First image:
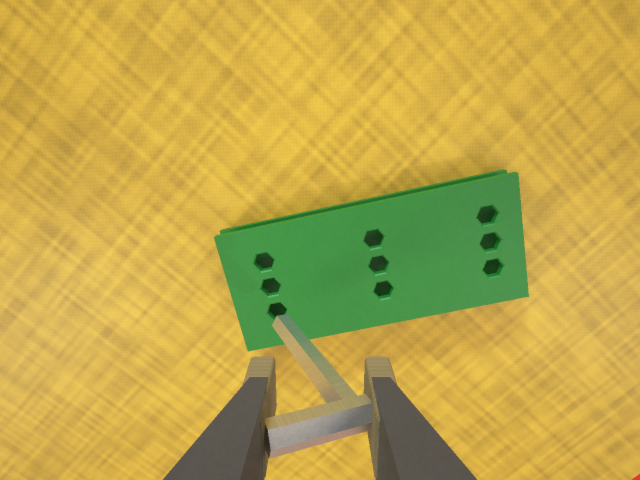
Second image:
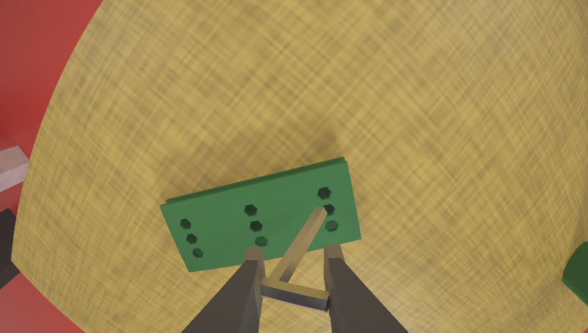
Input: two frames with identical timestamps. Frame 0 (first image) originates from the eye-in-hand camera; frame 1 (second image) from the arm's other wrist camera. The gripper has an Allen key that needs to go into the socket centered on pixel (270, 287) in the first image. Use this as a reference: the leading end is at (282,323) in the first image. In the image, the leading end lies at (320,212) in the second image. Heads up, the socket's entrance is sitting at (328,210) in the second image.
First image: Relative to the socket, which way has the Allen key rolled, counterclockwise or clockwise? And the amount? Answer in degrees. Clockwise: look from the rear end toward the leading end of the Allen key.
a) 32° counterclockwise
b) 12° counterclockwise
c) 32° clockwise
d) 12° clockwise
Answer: d
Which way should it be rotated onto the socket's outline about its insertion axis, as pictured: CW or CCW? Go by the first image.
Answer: CCW
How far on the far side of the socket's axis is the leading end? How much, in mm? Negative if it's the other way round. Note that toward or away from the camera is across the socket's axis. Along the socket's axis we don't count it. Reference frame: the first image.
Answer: 6.1
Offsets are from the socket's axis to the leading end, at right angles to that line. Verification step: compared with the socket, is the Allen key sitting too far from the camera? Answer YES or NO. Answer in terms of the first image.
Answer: YES
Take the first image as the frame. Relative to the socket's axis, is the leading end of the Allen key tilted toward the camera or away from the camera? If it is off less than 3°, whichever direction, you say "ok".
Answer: Away
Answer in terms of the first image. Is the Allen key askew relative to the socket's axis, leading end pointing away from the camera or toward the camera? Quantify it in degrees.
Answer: Away, 10°
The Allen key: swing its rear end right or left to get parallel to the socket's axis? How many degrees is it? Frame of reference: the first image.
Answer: Left, 20°
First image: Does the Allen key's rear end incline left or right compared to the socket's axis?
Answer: Right
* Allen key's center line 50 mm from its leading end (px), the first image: (327,381)
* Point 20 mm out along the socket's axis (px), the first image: (264,305)
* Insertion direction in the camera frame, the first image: [0.00, -0.27, 0.96]
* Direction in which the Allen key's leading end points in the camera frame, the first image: [-0.37, -0.17, 0.91]
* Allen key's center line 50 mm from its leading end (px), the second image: (288,263)
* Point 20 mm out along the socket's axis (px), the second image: (331,223)
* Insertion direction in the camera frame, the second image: [0.00, -0.27, 0.96]
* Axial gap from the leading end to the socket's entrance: 19.7 mm
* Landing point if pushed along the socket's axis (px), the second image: (317,199)
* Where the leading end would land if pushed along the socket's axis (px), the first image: (285,303)
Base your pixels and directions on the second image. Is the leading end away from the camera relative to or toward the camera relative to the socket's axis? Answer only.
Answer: Toward
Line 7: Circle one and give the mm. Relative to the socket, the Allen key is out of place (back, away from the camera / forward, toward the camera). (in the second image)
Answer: Forward, toward the camera, 9.4 mm
